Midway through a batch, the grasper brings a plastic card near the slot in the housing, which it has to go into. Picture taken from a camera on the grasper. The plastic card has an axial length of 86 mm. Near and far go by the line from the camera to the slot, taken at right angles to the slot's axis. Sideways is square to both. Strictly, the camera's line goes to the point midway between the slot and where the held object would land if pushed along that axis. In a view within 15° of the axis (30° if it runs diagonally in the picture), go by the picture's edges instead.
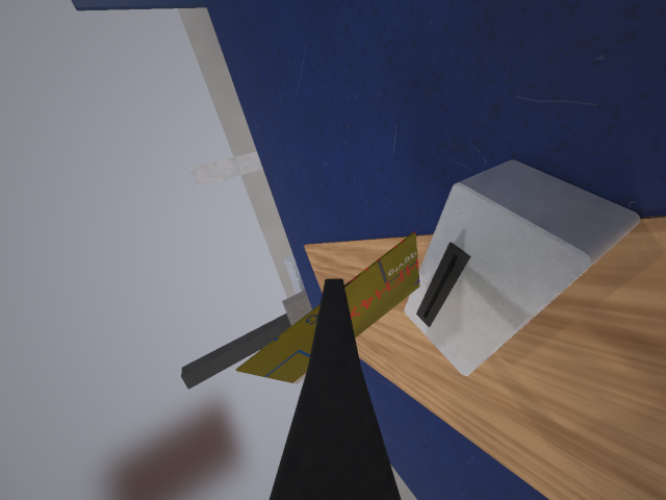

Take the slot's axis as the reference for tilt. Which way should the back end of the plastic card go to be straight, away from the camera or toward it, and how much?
Toward the camera, 20.6 degrees.

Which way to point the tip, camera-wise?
Away from the camera.

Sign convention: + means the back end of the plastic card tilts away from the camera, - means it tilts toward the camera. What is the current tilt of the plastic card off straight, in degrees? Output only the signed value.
+20.6

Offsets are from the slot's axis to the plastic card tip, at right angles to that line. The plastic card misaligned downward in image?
No

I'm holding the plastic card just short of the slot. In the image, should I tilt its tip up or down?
Down

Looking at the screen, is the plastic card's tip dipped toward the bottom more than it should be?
No

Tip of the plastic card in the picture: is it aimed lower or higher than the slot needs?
higher

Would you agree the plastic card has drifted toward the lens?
Yes

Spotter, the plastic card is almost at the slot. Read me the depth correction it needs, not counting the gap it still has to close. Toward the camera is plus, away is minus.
-17.5 mm
